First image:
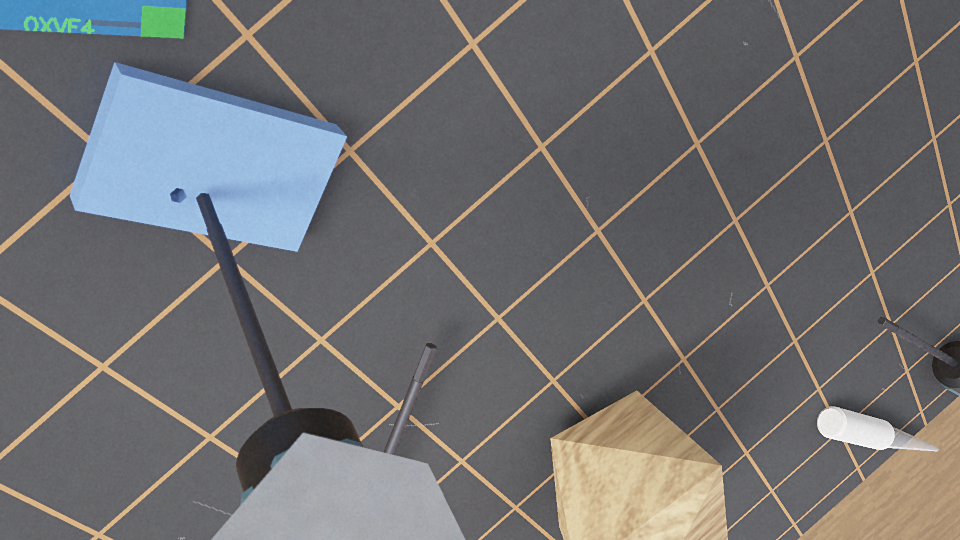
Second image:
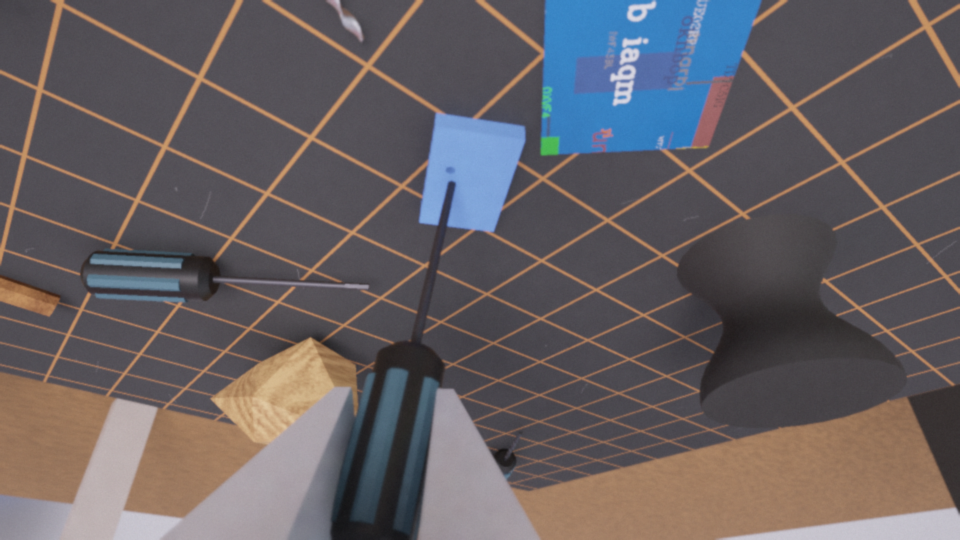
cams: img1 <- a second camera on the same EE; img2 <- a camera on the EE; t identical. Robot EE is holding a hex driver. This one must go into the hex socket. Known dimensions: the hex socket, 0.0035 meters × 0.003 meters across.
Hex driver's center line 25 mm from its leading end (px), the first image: (232,278)
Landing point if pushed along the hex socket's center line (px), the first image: (201,194)
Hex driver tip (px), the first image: (203,198)
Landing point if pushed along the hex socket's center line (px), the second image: (452,179)
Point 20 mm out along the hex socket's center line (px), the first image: (206,246)
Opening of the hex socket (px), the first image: (178,195)

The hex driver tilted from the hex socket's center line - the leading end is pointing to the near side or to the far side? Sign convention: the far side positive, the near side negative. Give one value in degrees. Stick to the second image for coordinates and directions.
1
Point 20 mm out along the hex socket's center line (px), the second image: (448,217)

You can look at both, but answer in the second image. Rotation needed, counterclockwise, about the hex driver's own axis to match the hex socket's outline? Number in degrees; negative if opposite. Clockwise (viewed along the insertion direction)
-10

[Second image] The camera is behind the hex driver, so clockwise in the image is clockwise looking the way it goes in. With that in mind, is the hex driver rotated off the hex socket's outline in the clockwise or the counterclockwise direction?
It's rotated off in the counterclockwise direction.
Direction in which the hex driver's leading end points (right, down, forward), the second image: [0.14, -0.80, 0.58]
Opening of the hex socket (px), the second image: (450,170)
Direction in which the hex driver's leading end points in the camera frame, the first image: [-0.40, -0.62, 0.67]
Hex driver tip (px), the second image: (452,183)
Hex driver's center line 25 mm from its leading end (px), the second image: (438,240)

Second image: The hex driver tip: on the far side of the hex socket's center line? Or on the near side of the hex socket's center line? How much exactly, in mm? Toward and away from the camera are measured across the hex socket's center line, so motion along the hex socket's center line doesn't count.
4.3 mm to the far side

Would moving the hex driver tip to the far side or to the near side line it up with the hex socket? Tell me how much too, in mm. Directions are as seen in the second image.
4.3 mm to the near side
